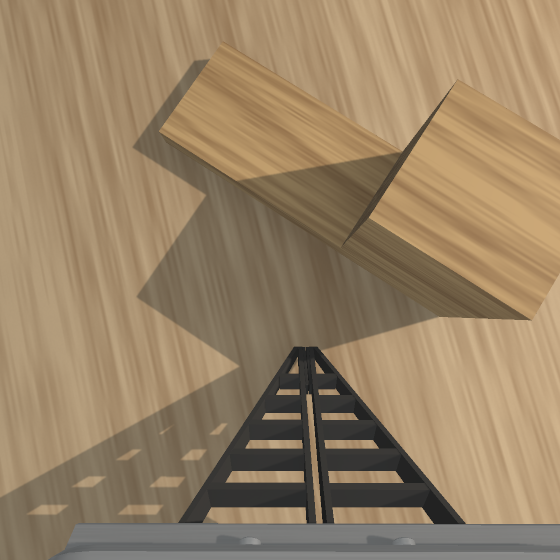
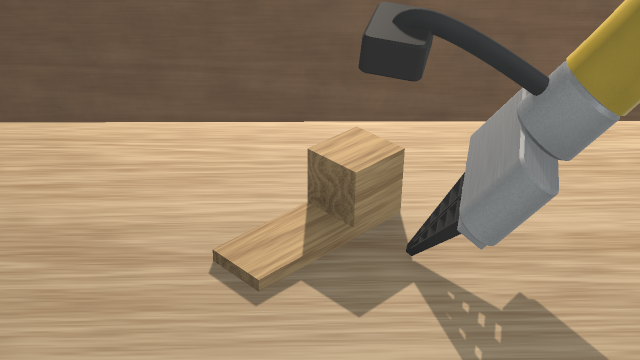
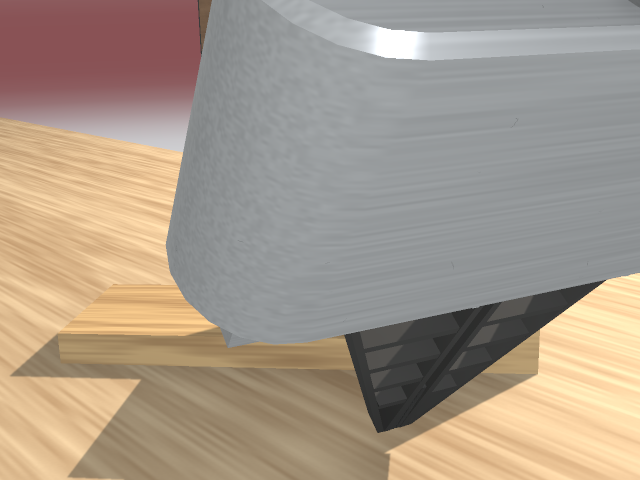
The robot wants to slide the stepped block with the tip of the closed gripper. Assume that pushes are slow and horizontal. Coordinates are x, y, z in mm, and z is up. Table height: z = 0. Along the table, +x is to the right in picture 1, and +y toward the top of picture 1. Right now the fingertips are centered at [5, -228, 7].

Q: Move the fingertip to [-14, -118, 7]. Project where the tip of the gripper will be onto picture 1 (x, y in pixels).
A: [260, 99]

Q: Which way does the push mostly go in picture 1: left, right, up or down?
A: up

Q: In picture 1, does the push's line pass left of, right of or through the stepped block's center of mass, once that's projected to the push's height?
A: Left of it

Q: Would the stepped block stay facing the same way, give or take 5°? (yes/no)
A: no
